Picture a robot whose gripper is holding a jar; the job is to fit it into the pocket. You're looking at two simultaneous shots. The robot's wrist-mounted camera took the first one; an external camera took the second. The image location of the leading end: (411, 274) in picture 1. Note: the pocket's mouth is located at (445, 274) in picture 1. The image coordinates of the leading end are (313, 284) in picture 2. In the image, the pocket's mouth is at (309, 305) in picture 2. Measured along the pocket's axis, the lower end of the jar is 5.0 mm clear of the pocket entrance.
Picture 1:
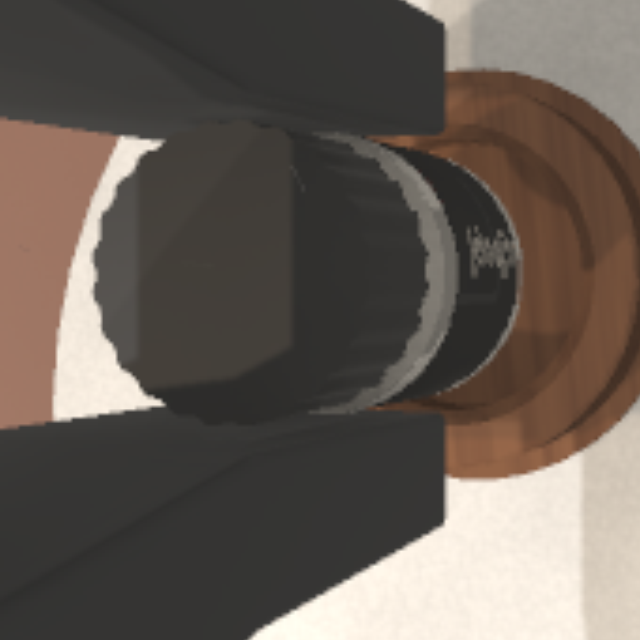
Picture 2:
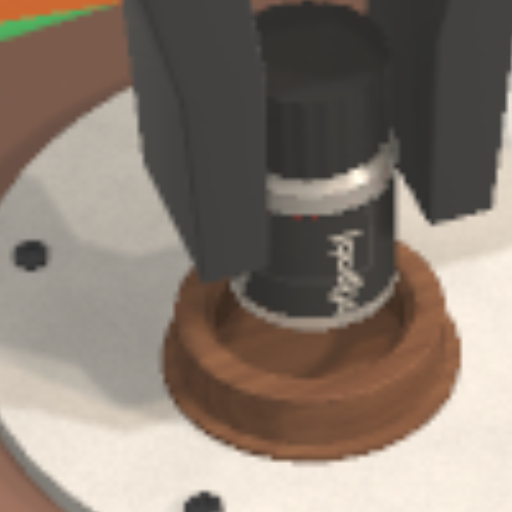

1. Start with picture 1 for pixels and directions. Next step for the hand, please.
Move the jar 1.6 mm toward the camera. Then guide it straight in.
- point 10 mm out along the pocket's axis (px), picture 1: (409, 274)
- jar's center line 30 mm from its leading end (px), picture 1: (275, 273)
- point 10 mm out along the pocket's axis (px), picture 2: (308, 247)
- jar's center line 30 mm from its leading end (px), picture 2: (308, 102)
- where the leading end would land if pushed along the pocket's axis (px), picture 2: (314, 312)
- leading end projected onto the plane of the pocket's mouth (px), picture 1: (428, 274)
